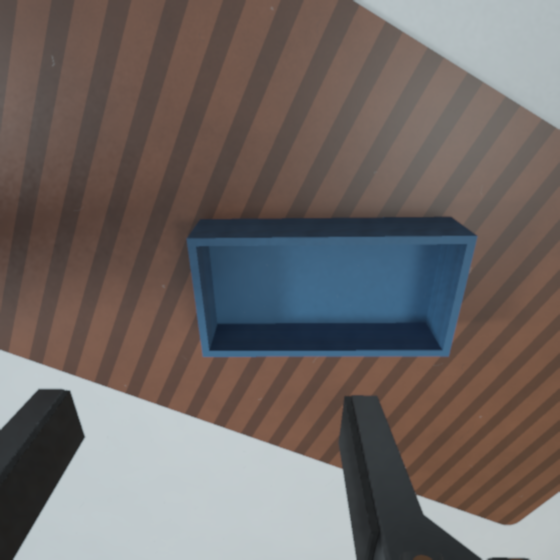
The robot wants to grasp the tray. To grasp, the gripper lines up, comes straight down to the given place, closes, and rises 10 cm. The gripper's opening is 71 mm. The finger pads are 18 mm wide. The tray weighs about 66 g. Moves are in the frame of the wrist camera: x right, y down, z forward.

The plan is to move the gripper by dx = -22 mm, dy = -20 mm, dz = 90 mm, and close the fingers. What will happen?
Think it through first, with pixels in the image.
Open fingertips: [131, 312] and [268, 315]
Their height above the table: 34 mm
Way in: clear.
Between the pads: nothing. They close 3 mm short of it.
Answer: The fingers miss it, and close on air.
